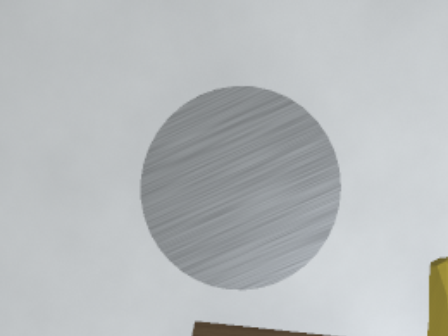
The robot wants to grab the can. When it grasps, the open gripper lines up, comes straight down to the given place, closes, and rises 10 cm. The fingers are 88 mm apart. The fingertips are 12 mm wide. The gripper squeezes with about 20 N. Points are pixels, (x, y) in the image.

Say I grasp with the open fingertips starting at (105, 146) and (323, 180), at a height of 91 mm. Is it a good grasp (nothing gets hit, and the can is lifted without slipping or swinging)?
No
